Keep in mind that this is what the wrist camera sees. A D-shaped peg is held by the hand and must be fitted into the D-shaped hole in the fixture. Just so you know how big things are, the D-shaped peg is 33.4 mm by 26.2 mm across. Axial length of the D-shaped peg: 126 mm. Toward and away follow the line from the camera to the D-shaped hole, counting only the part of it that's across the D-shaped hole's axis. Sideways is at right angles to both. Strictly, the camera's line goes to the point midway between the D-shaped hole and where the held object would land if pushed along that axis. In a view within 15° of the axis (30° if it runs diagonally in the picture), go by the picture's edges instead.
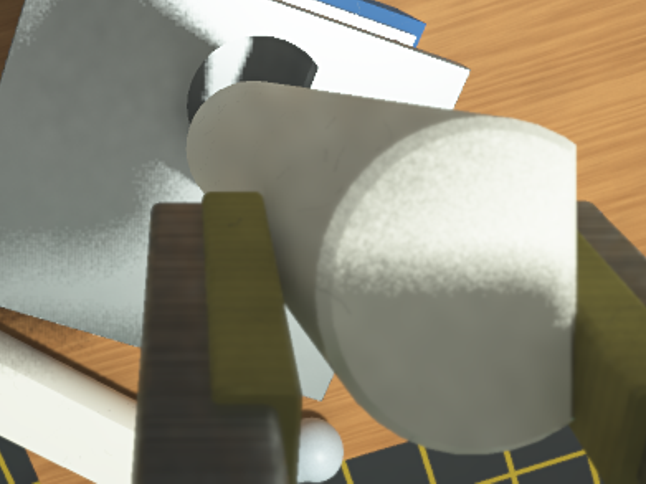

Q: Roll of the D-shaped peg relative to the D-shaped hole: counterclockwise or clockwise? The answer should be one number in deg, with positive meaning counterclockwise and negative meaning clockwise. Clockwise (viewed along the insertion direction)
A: 20
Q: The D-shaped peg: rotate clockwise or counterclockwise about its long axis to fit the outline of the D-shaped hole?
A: Clockwise
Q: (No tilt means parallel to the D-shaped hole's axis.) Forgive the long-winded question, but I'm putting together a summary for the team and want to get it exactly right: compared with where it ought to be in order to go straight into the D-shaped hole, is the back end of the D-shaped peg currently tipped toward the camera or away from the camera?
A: Toward
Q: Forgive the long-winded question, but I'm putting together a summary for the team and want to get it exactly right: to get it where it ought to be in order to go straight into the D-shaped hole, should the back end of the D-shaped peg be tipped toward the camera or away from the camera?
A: Away
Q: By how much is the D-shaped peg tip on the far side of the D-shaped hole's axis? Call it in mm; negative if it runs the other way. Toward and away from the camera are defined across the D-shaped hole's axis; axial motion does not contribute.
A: 6
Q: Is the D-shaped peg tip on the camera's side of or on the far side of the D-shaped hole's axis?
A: Far side
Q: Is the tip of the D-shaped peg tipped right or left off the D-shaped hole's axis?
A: Left
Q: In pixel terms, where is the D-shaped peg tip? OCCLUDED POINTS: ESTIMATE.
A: (251, 146)
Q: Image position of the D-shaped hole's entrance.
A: (257, 105)
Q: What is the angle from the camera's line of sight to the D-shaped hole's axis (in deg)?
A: 17 degrees
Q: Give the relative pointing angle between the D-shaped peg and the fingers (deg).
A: 19 degrees
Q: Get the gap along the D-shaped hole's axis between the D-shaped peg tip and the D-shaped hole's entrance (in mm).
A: 12 mm
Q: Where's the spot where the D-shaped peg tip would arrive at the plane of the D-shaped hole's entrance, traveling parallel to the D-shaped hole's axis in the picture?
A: (246, 131)
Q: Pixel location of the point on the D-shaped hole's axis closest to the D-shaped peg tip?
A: (263, 118)
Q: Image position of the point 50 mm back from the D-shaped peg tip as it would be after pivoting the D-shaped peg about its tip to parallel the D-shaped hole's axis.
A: (281, 230)
